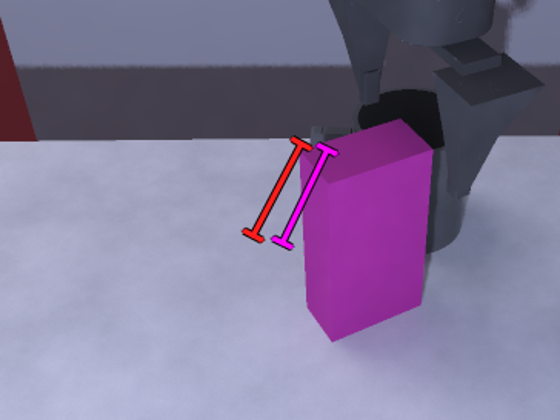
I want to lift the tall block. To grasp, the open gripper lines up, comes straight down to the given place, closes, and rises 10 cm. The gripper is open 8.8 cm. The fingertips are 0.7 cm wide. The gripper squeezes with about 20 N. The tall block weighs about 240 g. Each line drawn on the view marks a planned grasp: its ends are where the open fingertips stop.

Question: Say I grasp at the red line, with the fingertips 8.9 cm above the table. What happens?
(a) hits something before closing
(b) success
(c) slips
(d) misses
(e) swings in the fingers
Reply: d
